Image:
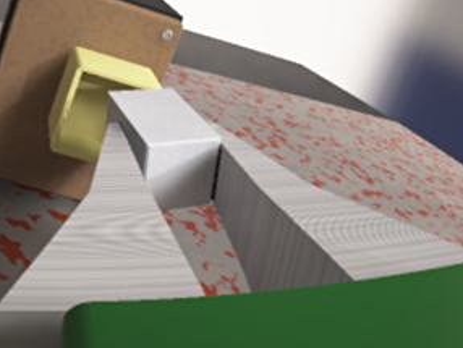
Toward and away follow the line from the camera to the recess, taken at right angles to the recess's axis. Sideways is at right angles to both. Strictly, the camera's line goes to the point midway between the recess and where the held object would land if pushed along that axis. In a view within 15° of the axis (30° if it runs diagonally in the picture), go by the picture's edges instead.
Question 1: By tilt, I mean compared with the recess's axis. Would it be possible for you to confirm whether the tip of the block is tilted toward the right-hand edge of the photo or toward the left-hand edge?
It is tilted toward the left-hand edge.
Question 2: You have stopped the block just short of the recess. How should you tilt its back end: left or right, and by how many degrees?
Left, 8°
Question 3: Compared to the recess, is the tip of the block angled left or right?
Left.
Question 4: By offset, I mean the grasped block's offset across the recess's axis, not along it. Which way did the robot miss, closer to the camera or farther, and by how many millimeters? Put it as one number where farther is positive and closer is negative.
-0.9 mm
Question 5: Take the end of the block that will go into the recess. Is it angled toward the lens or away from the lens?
Toward the lens
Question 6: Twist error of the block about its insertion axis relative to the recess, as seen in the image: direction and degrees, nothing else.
counterclockwise 17°
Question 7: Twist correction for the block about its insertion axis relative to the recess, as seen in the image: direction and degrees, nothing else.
clockwise 17°
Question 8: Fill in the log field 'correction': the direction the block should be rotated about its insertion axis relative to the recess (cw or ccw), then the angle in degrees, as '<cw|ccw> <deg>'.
cw 17
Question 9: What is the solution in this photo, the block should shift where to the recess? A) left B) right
A
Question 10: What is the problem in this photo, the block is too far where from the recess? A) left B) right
B
